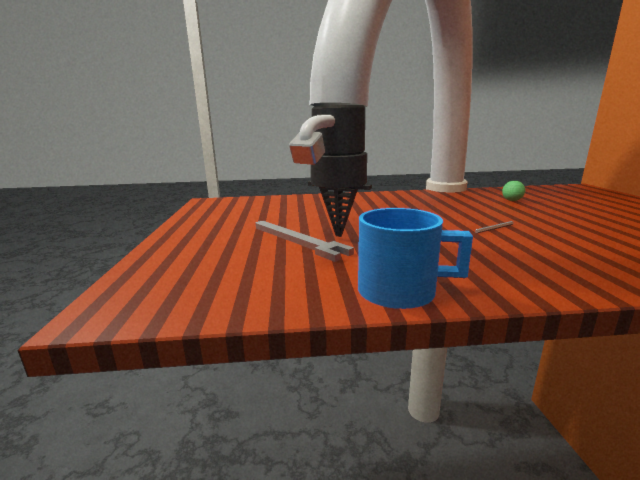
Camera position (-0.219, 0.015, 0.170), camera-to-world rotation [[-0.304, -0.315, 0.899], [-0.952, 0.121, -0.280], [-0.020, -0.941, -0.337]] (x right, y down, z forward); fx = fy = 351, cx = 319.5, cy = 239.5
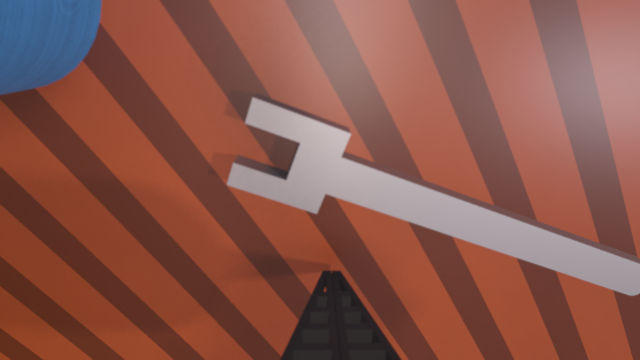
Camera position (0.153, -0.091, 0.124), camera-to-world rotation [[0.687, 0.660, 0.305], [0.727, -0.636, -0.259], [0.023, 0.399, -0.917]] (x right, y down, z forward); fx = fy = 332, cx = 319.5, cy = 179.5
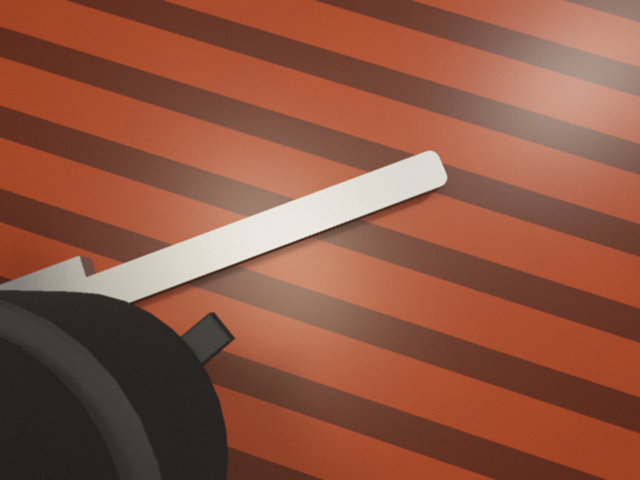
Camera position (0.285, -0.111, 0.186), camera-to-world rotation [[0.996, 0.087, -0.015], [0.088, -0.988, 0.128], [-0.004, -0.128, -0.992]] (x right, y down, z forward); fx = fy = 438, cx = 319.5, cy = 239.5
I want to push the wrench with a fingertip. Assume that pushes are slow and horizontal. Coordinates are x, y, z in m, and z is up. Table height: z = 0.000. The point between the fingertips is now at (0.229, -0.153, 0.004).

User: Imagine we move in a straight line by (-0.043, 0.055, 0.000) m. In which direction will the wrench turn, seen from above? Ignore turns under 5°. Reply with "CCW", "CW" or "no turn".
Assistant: CW

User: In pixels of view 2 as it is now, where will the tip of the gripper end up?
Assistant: (360, 122)

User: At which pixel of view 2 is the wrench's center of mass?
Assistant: (443, 210)
